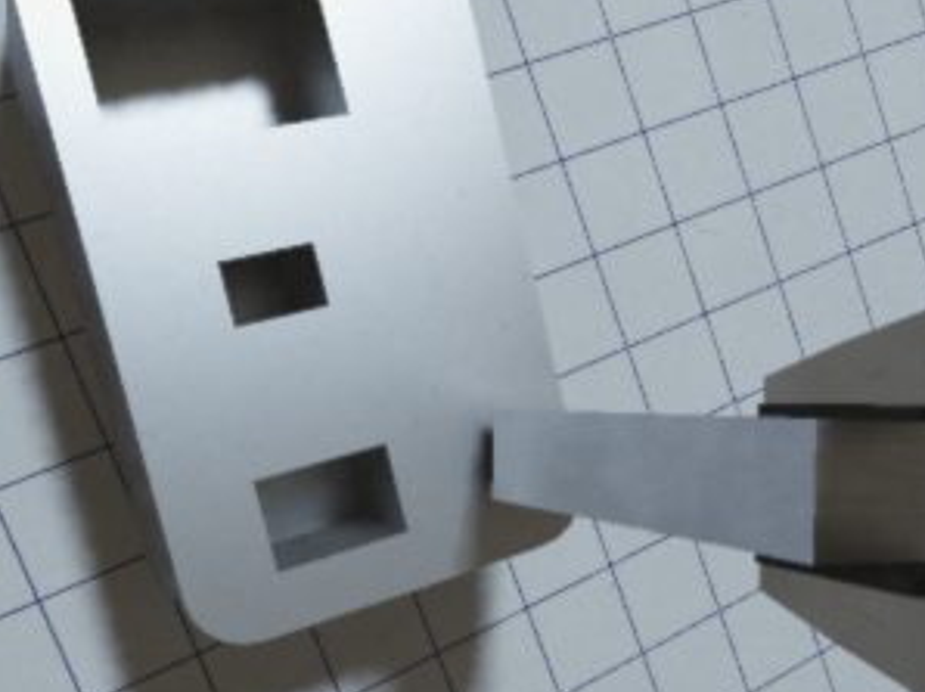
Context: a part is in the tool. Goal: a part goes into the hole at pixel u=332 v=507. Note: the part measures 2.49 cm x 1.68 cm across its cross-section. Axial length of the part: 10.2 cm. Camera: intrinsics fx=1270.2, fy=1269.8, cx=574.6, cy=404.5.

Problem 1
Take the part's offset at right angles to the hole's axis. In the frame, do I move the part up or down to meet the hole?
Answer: down

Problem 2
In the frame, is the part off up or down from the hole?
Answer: up

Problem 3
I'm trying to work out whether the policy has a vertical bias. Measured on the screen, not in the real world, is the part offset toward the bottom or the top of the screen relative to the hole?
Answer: Top

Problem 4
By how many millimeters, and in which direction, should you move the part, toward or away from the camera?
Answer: 38.8 mm toward the camera

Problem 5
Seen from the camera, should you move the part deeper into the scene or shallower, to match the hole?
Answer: Shallower

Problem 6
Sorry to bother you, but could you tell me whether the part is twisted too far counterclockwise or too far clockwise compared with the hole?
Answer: Clockwise
